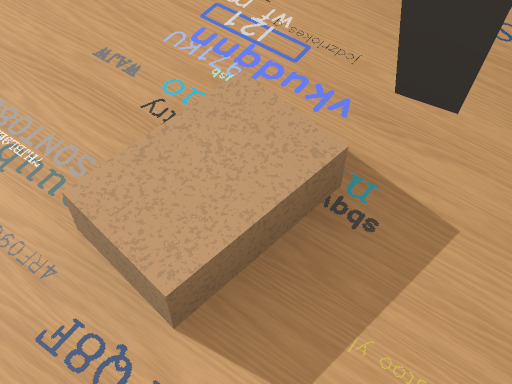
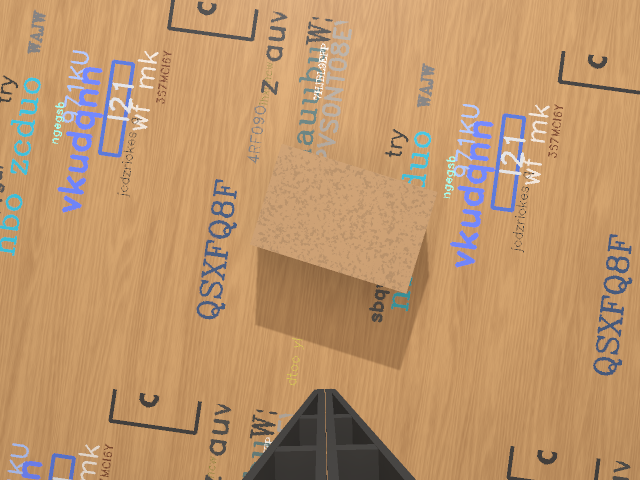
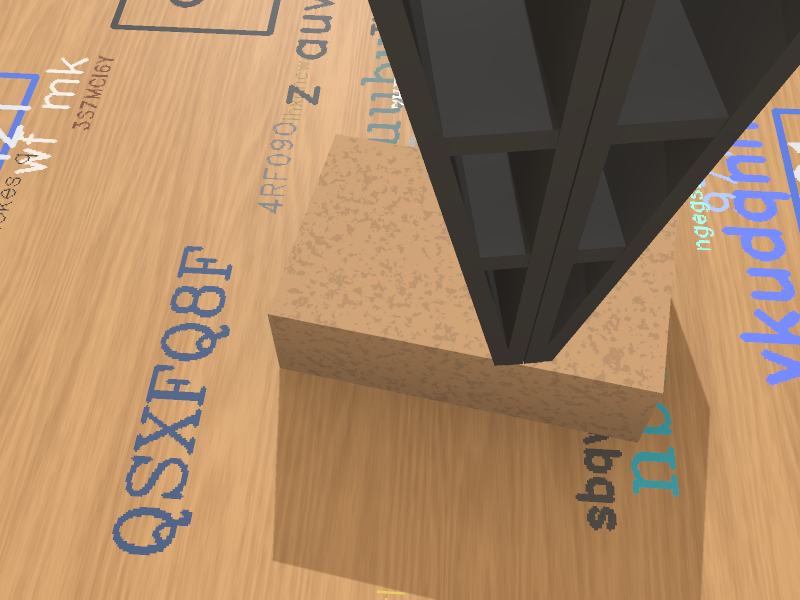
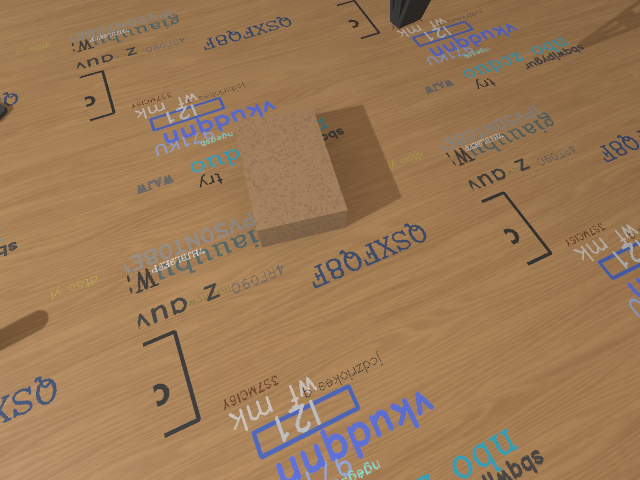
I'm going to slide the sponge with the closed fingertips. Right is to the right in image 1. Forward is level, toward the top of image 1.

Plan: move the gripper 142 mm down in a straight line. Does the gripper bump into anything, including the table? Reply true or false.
true
